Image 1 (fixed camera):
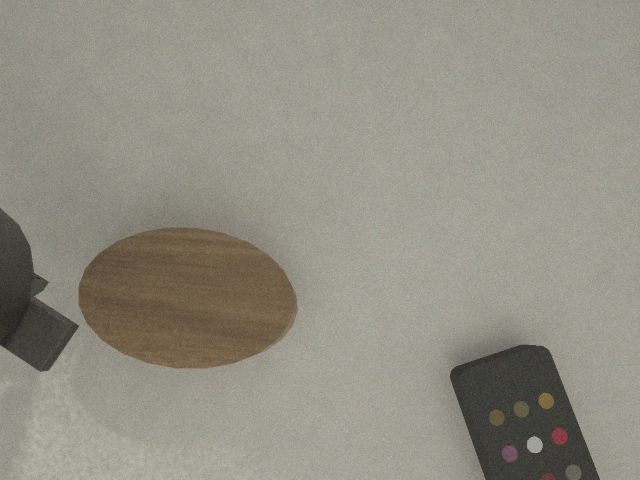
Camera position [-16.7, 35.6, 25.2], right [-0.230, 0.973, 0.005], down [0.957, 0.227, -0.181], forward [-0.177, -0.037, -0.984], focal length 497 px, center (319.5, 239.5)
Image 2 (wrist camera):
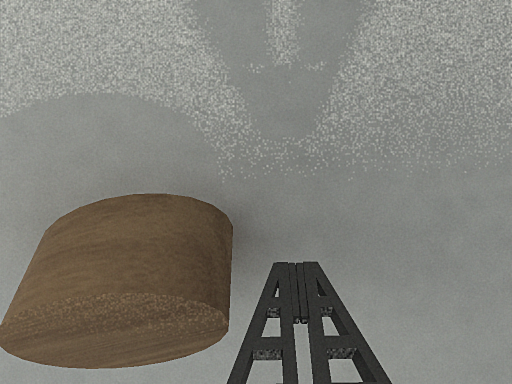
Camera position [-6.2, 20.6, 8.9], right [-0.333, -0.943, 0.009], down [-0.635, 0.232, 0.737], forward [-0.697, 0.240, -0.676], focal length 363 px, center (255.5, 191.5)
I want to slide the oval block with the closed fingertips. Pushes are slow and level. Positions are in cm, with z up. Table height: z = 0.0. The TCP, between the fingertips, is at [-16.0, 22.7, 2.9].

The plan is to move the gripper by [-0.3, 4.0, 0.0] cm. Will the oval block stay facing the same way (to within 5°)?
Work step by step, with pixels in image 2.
The push goes from [295, 265] to [185, 291].
In image 2, it goes mostly left.
The center of mass is at [123, 288]. Projected to the push's height, it's at [117, 310].
The push's line passes through the center of mass.
Pushing left, through the center of mass, slides it with almost no turn.
Answer: Yes
